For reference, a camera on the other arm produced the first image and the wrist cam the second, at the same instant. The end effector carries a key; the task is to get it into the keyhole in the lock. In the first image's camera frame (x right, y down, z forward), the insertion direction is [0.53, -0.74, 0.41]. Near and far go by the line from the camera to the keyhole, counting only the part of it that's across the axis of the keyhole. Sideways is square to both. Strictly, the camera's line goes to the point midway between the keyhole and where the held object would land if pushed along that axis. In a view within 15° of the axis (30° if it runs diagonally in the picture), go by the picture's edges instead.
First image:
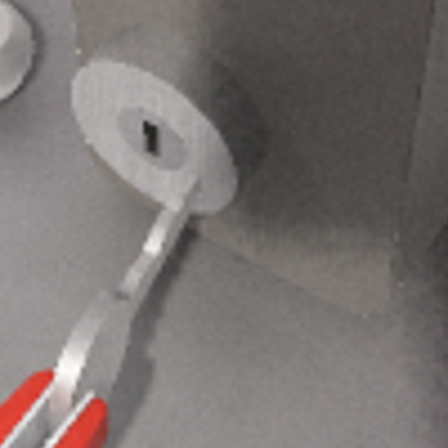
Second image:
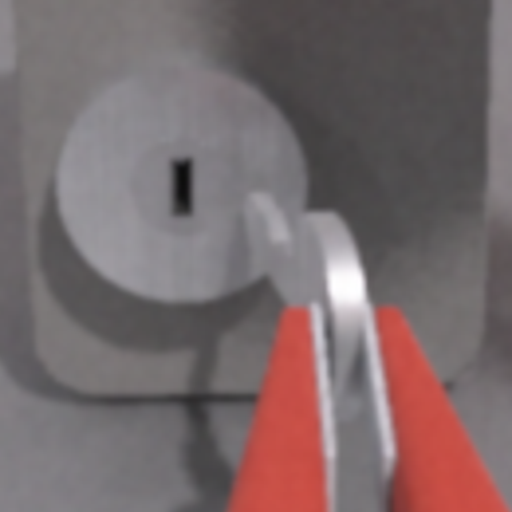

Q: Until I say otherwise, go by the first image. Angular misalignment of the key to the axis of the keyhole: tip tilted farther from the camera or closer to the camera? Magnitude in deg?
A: farther, 8°
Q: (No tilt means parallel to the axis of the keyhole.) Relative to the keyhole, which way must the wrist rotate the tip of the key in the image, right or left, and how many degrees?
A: Right, 8 degrees
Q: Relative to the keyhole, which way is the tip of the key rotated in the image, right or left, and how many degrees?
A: Left, 8 degrees
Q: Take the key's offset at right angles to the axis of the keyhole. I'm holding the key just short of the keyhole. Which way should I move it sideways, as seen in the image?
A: Left.
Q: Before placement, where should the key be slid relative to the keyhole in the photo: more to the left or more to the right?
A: It should be slid more to the left.
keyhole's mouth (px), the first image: [151, 138]
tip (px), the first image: [193, 179]
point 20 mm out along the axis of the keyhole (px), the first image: [76, 226]
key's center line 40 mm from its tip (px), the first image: [84, 377]
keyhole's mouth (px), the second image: [182, 187]
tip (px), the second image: [253, 208]
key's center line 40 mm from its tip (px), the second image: [329, 322]
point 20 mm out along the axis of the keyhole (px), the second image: [176, 249]
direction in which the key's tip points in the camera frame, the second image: [-0.19, -0.23, 0.95]
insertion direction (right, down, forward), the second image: [0.00, -0.30, 0.95]
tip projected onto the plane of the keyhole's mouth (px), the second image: [253, 204]
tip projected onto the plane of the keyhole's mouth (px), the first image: [199, 172]
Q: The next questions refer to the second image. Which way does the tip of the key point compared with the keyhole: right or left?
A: Left
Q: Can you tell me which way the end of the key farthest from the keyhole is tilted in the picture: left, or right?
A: Right
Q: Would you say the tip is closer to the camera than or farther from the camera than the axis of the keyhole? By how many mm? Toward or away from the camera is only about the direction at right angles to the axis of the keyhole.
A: farther, 1.9 mm
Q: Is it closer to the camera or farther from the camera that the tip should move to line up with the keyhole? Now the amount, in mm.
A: closer, 1.9 mm
